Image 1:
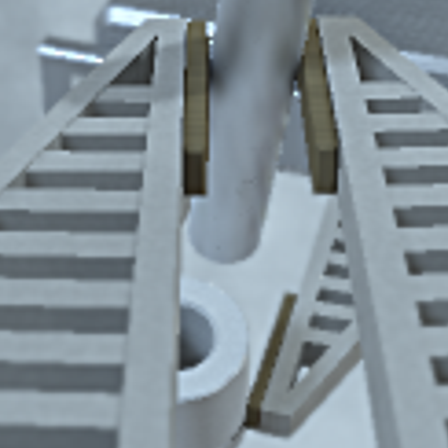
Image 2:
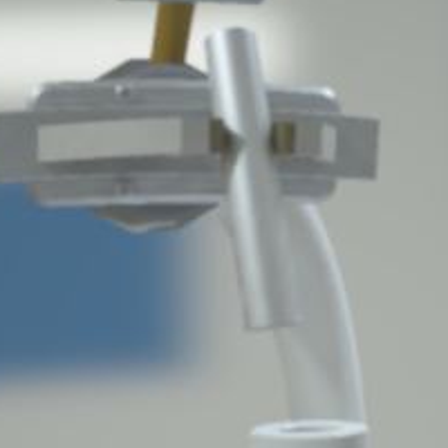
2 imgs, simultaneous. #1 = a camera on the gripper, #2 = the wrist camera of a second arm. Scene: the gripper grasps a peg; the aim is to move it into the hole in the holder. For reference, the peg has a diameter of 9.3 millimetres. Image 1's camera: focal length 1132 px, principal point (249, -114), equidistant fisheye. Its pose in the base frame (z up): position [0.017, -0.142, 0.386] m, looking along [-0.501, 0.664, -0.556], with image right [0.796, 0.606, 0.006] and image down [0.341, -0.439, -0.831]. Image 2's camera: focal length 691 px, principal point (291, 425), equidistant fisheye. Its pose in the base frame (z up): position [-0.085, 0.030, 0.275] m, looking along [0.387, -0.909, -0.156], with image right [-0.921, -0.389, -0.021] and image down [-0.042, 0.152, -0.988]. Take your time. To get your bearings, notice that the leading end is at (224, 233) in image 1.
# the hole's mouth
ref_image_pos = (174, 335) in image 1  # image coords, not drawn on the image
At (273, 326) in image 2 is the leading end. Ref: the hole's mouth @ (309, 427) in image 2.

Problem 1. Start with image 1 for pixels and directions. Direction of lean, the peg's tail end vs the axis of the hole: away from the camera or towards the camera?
towards

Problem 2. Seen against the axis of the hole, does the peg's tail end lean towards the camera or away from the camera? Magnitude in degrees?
towards, 5°

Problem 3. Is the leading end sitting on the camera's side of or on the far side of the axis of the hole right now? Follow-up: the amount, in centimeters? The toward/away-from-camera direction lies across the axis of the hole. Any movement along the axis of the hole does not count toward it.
far side, 0.4 cm

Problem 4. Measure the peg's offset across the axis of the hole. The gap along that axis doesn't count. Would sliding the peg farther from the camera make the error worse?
Yes

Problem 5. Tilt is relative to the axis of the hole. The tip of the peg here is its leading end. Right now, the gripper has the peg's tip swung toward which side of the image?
Left

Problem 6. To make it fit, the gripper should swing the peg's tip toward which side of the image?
Right

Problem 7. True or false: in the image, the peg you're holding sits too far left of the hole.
False

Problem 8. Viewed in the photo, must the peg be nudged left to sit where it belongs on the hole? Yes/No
Yes
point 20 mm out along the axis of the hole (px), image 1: (168, 250)
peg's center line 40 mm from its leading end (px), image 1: (262, 20)
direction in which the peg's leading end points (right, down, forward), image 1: [-0.11, 0.76, 0.65]
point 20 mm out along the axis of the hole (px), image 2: (305, 311)
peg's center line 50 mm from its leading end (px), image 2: (231, 48)
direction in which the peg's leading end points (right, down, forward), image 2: [0.15, 0.99, 0.07]
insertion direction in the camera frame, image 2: [0.04, 0.99, 0.12]
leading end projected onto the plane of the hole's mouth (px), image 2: (277, 433)
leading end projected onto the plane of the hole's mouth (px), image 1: (225, 306)

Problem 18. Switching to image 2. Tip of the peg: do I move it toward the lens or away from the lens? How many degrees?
Away from the lens, 3°

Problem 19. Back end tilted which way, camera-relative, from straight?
Away from the camera.

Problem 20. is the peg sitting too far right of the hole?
no

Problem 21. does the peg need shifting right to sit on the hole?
yes
